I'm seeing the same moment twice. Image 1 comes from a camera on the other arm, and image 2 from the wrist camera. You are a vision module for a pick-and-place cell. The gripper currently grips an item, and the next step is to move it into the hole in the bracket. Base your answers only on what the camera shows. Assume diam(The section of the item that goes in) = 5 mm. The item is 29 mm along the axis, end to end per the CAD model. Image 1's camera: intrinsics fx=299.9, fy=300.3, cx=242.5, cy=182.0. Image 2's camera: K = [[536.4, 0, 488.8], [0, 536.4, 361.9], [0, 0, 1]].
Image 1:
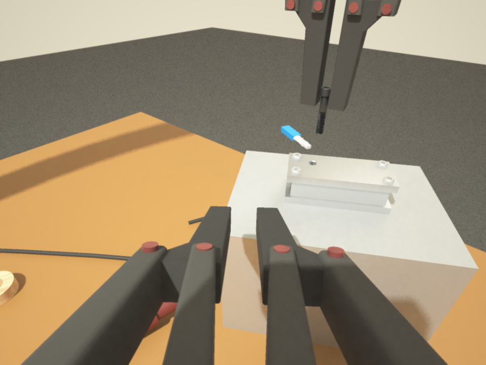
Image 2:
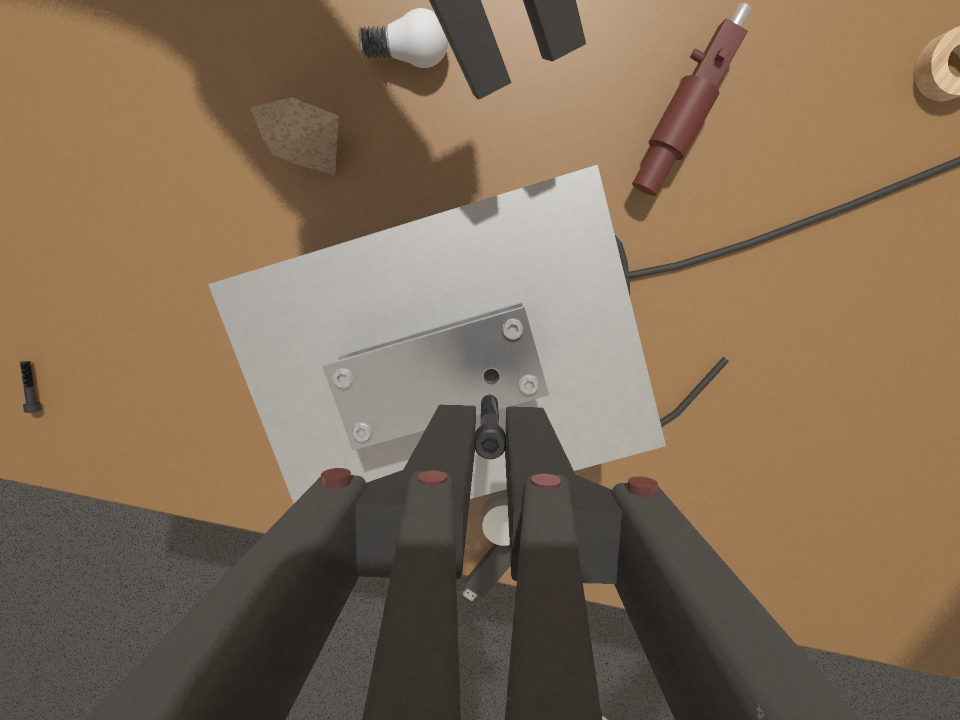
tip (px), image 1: [319, 133]
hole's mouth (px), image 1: [312, 162]
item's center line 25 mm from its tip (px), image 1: [325, 94]
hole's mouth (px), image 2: [491, 377]
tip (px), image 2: [489, 402]
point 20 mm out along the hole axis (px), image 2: [490, 392]
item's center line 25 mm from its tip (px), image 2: [490, 438]
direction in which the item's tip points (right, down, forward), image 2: [-0.01, -0.28, 0.96]
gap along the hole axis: 21.4 mm
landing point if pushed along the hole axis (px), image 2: [490, 384]
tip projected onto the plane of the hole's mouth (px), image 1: [314, 161]
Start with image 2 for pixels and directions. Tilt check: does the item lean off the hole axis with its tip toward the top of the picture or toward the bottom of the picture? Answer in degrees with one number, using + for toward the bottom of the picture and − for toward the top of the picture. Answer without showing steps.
-5
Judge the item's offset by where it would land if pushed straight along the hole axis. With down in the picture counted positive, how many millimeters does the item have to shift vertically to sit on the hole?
-2.7 mm
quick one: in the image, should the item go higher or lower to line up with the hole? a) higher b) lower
a
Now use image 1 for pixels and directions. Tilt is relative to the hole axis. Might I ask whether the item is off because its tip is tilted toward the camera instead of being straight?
Yes
